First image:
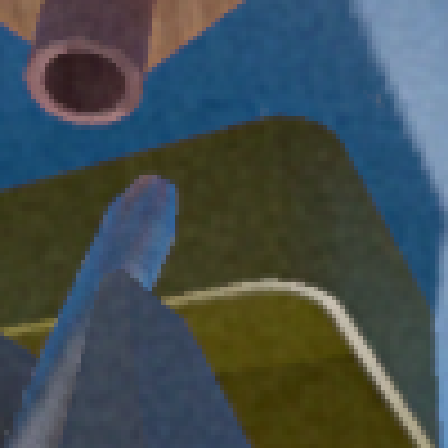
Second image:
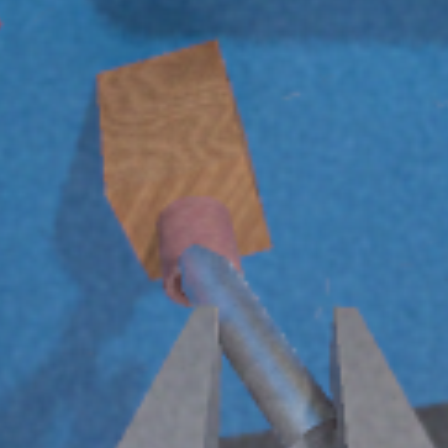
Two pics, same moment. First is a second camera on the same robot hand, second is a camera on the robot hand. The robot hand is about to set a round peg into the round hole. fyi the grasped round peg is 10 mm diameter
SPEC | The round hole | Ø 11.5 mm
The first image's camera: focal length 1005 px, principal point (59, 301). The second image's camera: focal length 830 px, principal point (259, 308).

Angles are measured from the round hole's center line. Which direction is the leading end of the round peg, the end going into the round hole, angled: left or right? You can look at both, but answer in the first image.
right
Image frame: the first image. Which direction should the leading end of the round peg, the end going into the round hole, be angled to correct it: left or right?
left
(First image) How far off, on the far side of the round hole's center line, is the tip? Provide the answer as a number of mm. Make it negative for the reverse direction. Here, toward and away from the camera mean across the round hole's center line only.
+11
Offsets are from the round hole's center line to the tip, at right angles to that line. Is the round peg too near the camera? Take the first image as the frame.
No
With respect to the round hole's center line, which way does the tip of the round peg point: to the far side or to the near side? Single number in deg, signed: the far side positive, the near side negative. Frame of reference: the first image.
-14
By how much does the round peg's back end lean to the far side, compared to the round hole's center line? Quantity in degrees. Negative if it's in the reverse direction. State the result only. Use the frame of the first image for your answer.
+14
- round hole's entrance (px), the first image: (83, 85)
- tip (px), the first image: (158, 185)
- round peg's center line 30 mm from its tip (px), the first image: (72, 375)
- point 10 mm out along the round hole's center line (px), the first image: (72, 141)
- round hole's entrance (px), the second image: (203, 284)
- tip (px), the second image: (192, 255)
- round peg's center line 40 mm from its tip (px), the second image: (307, 423)
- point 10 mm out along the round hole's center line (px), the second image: (210, 323)
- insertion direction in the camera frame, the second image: [-0.16, -0.77, 0.61]
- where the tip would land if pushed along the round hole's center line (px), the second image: (188, 229)
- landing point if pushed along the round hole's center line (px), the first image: (162, 150)
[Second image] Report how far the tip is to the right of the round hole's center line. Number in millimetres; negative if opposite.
-1
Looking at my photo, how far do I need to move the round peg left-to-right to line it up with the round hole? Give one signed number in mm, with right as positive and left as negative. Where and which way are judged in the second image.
+1 mm
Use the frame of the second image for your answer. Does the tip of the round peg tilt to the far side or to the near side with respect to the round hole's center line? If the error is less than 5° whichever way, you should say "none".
none
